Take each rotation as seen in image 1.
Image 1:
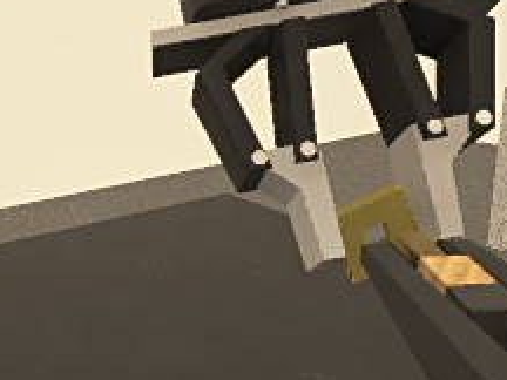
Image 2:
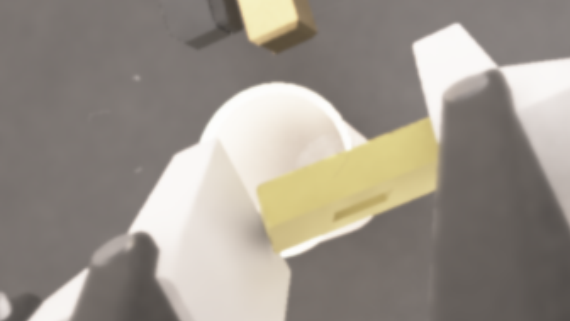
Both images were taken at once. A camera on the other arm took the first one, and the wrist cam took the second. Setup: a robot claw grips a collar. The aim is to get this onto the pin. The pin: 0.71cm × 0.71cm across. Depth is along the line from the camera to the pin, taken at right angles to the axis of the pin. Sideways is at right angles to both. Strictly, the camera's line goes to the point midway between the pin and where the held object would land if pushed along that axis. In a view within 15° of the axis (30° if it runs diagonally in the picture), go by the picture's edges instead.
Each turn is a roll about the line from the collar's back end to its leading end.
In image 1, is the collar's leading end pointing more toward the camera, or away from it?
Toward

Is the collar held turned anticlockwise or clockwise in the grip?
Anticlockwise
